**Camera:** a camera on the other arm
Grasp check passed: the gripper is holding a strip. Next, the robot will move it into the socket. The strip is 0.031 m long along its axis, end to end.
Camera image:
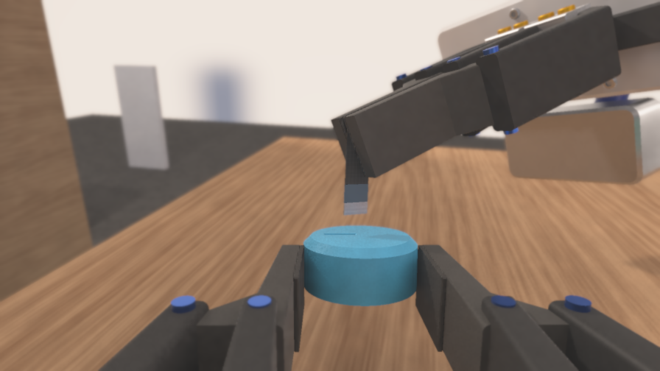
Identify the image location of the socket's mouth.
(340, 234)

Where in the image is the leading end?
(355, 214)

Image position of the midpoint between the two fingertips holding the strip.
(352, 147)

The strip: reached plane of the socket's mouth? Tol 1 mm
No

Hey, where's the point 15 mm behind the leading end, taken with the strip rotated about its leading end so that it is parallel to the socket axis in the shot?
(355, 168)

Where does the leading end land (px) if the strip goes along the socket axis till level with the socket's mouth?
(355, 233)

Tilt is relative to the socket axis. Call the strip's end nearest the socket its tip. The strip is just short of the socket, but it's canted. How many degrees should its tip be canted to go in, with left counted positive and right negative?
-2°

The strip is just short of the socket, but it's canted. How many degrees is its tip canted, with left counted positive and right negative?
+2°

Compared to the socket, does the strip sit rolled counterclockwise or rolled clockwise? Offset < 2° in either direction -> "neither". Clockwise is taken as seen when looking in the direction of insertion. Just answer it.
Counterclockwise

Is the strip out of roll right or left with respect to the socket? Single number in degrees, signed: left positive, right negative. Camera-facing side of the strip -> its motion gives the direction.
-28

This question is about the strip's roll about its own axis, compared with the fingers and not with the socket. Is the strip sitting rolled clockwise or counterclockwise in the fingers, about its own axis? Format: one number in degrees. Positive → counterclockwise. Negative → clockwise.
1

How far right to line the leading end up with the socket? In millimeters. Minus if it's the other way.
-5
